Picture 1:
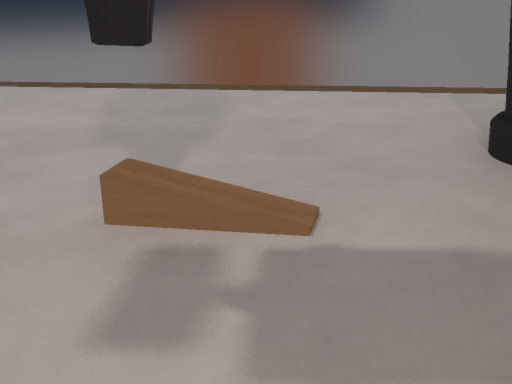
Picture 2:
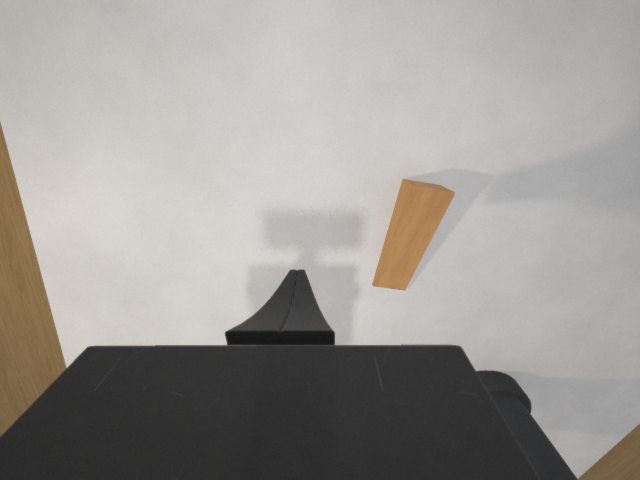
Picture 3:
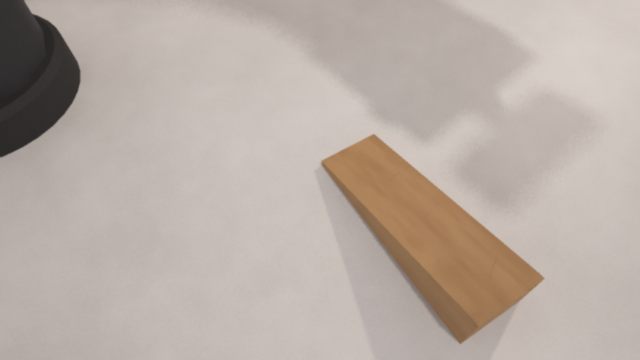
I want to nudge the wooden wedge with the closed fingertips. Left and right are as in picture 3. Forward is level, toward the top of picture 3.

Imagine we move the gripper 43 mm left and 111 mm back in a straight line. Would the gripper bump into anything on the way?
No
